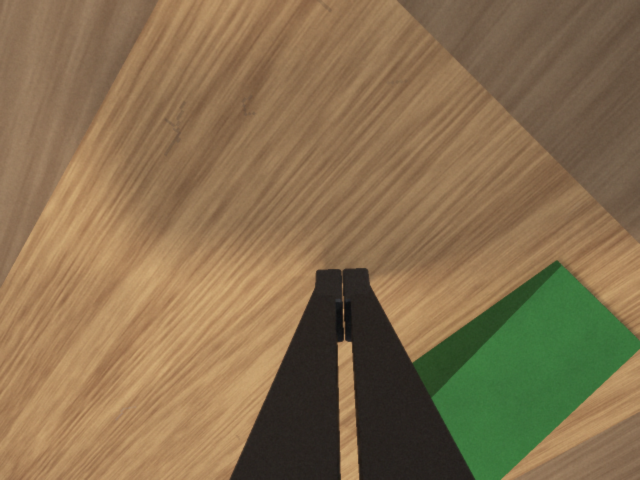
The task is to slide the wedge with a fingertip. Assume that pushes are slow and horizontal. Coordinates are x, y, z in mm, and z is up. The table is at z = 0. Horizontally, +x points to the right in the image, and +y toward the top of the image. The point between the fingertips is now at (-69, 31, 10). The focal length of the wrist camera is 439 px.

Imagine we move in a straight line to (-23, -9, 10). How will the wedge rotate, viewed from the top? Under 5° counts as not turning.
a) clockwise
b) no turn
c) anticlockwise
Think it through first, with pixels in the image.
The push goes from (342, 288) to (479, 388).
In the image, it goes mostly right.
The center of mass is at (490, 393). Projected to the push's height, it's at (492, 398).
The push's line passes through the center of mass.
Pushing right, through the center of mass, slides it with almost no turn.
Answer: b
